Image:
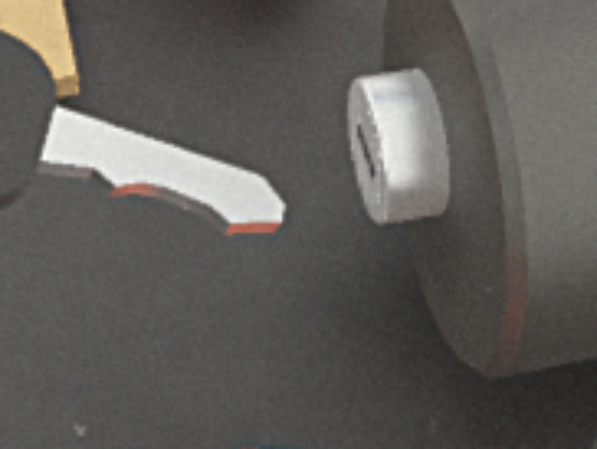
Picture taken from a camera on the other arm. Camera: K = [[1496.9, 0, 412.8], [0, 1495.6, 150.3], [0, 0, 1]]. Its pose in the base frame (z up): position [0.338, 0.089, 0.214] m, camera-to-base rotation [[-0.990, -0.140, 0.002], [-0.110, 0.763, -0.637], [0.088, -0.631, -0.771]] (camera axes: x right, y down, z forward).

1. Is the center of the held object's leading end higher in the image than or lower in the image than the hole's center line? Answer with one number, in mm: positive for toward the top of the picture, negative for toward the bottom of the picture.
-6.3

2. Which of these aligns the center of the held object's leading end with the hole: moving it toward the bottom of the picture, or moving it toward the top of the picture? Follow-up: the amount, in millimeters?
6.3 mm up

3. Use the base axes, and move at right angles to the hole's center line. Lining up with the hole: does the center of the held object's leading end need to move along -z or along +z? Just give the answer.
-z

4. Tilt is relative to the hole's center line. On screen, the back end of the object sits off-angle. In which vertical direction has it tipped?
Up

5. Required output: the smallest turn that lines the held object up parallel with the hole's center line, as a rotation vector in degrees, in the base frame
[-8, 20, 18]

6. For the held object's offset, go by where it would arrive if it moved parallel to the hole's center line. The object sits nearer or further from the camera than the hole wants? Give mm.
Nearer, 27.9 mm.

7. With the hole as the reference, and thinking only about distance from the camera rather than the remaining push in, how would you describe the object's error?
Closer to the camera than the target

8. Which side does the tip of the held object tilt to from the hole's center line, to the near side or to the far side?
Far side

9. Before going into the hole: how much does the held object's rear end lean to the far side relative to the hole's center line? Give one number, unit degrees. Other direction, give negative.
-7

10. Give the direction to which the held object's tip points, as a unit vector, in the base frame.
[-0.93, -0.05, -0.36]

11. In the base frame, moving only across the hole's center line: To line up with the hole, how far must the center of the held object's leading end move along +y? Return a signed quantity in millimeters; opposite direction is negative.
-20.2
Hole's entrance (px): (366, 151)
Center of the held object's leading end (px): (278, 218)
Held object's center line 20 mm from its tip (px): (109, 162)
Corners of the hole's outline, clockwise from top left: (358, 120), (375, 170), (374, 183), (357, 133)
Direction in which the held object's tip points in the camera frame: [0.90, 0.32, 0.30]
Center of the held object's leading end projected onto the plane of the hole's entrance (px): (424, 193)
